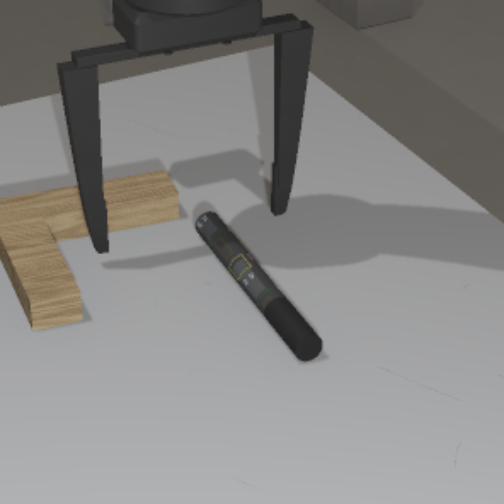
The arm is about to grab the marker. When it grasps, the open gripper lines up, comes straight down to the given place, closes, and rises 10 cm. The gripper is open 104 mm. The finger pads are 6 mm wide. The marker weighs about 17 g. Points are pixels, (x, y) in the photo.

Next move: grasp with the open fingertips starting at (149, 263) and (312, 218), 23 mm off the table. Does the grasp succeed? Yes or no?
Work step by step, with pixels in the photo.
Way in: clear.
Between the pads: nothing. They close 7 mm short of it.
Answer: No
